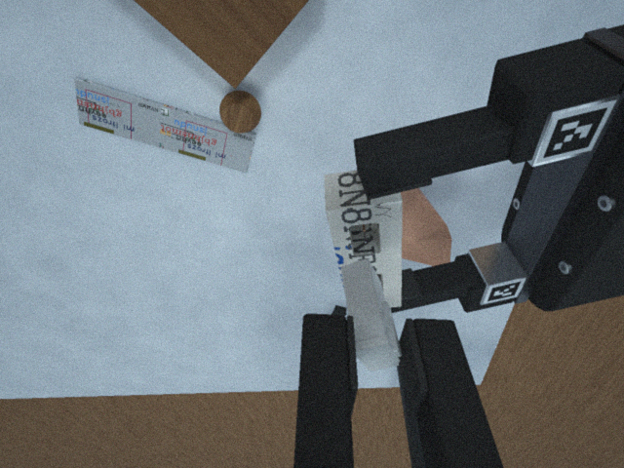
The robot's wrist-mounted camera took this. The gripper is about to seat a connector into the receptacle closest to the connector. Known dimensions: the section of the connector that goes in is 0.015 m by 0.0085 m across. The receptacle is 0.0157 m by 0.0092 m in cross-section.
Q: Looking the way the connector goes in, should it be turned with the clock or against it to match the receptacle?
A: With it

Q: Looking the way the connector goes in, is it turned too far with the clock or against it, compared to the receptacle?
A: Against it

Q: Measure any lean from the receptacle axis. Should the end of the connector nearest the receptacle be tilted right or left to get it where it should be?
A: right

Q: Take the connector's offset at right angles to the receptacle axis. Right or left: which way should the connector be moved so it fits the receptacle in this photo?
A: right

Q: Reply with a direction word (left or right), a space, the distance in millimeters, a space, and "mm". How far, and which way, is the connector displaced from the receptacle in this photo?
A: left 2.5 mm

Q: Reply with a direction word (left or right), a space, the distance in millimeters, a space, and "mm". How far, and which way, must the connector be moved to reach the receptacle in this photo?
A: right 2.5 mm

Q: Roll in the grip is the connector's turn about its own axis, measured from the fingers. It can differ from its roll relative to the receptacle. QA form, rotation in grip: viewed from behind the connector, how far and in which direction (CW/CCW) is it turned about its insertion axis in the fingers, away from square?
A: 24.5° CCW

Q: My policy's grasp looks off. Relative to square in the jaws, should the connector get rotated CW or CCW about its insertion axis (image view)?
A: CW

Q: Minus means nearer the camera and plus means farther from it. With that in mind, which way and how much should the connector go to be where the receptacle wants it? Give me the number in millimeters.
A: -0.9 mm
